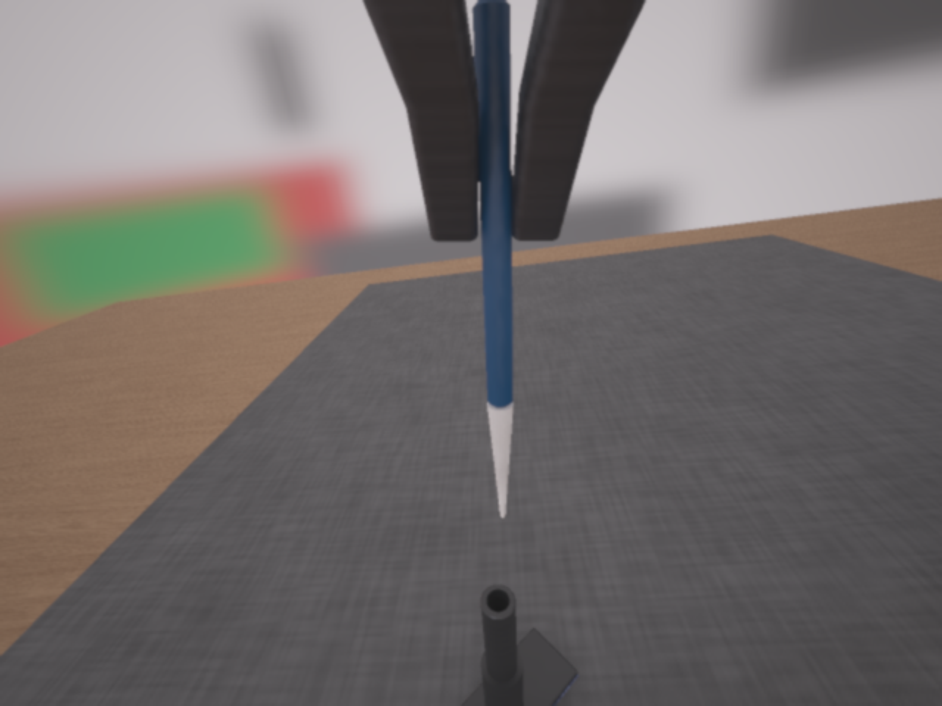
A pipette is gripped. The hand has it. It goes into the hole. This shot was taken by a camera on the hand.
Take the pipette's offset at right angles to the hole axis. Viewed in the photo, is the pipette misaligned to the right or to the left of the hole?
Right
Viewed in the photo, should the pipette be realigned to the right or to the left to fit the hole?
Left
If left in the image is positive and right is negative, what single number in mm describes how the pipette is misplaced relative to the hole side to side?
-3 mm
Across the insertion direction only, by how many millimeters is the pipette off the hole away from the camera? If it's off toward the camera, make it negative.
+1 mm
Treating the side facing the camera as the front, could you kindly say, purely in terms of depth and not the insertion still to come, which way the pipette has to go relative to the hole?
Toward the front
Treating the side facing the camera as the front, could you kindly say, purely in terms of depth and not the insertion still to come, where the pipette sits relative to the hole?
Behind it
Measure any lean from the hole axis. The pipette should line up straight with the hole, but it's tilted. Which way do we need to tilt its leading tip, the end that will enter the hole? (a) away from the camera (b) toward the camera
a
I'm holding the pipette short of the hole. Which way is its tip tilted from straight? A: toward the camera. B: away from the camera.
A
